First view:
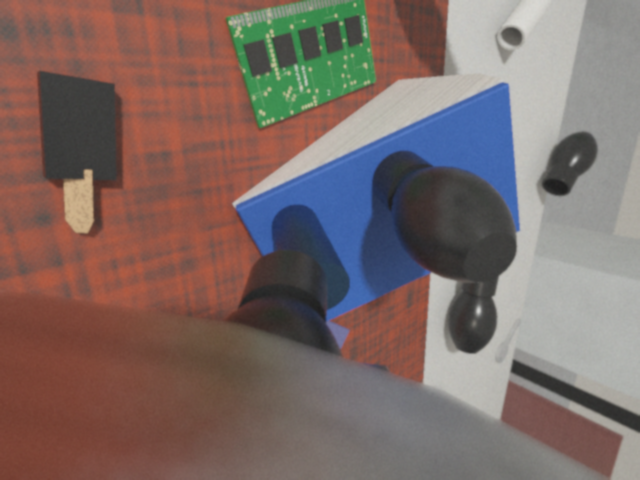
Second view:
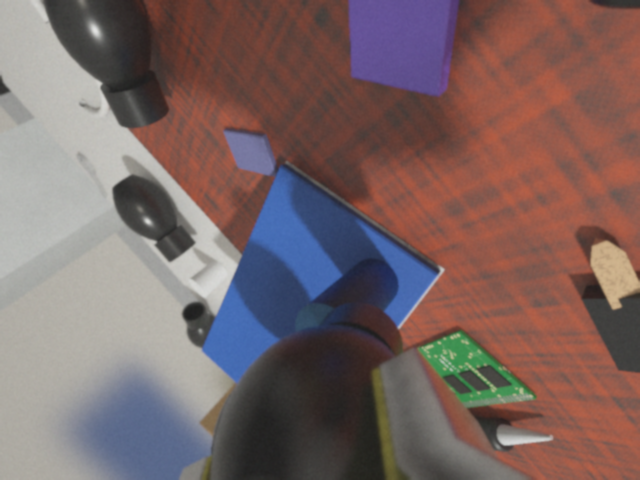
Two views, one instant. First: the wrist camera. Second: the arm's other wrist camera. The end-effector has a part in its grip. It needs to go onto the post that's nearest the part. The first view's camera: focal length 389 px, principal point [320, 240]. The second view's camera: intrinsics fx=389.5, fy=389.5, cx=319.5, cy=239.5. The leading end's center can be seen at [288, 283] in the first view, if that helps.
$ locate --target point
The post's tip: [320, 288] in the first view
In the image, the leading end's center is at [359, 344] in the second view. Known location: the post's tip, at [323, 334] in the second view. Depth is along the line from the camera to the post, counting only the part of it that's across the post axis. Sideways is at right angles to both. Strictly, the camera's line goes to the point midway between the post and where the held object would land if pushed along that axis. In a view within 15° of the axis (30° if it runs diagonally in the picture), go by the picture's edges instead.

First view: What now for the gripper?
Tilt the part's tail end 15° right and 5° to the far side, pivoting on its leading end. Shift the part 9.6 mm right and 9.8 mm to the far side. Then slide it straight on.
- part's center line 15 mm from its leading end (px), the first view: [282, 314]
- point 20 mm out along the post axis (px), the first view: [337, 328]
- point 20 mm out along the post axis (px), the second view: [290, 368]
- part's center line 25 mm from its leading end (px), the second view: [342, 385]
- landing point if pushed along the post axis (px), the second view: [363, 338]
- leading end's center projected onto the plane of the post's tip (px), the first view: [286, 276]
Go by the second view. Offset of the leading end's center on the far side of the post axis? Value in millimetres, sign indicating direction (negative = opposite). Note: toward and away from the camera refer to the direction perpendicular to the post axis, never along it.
-9.4
